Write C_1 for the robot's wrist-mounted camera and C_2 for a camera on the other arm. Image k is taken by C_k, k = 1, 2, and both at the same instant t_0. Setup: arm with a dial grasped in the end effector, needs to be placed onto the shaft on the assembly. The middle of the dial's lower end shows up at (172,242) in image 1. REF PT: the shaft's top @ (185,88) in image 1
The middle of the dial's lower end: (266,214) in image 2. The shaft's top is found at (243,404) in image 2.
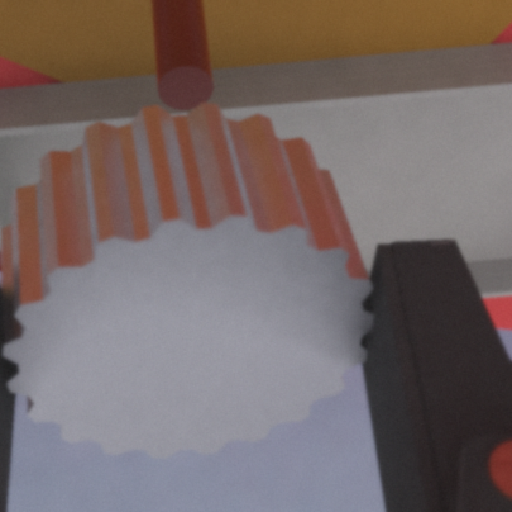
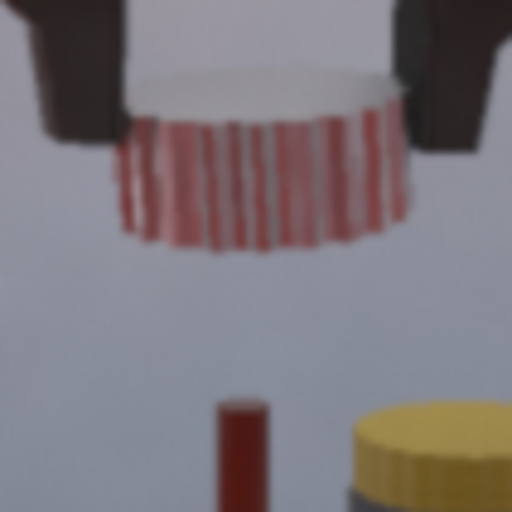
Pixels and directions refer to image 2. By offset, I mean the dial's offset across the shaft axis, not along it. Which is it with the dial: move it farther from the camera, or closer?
Move it closer to the camera, 0.7 mm.
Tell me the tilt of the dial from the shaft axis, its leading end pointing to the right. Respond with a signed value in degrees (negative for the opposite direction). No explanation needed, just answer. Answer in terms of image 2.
3
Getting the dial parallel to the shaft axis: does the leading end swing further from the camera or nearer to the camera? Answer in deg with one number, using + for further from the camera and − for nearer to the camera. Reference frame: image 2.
-5
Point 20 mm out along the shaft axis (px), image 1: (199,224)
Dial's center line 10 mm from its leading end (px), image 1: (187,319)
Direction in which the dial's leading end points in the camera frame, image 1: [-0.14, -0.74, 0.65]
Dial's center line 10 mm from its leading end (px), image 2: (261,128)
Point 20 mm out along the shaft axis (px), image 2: (242,232)
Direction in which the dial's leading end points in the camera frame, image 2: [0.01, 0.95, 0.32]
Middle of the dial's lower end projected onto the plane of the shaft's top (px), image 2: (266,403)
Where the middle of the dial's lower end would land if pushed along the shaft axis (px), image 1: (161,91)
